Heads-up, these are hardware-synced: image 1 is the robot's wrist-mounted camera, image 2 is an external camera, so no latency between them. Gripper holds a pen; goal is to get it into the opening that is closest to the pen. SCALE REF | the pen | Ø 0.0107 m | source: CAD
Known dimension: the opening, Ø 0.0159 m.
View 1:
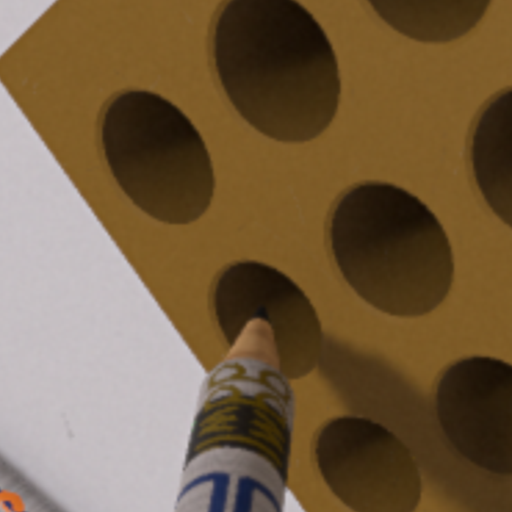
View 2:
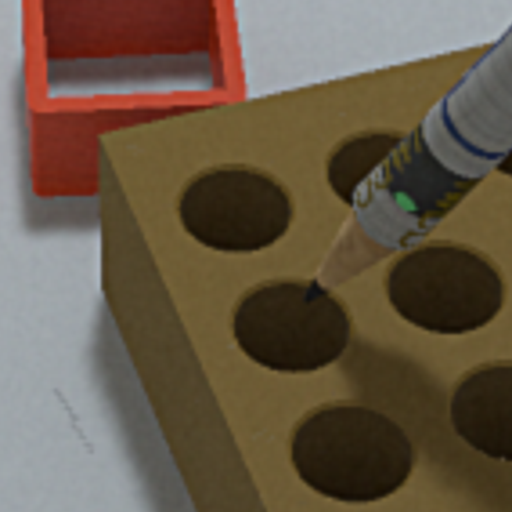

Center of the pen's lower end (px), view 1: [262, 309]
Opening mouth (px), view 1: [265, 325]
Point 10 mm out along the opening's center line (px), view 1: [221, 364]
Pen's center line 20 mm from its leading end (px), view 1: [248, 393]
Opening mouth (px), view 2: [291, 324]
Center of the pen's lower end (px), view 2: [306, 300]
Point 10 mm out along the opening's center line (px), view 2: [293, 275]
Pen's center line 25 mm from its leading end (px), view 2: [399, 203]
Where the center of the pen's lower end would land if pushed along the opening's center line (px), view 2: [305, 309]
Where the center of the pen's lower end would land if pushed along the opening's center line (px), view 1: [270, 302]
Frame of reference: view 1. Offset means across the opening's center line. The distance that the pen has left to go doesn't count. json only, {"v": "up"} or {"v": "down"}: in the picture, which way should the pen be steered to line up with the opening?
{"v": "down"}
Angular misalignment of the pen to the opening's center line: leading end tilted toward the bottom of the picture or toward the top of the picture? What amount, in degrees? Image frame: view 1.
17° up
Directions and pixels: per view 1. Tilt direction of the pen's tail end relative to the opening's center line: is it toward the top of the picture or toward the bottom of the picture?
Down
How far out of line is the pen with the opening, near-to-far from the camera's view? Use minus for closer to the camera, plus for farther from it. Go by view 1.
-3.1 mm
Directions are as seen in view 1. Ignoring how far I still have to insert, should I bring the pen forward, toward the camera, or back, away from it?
I should bring it back.
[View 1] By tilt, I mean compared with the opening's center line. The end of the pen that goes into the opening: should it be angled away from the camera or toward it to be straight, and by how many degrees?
Toward the camera, 23°
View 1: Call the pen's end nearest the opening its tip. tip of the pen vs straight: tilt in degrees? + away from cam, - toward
+23°
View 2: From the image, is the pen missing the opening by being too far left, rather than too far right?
No
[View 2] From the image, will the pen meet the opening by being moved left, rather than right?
Yes
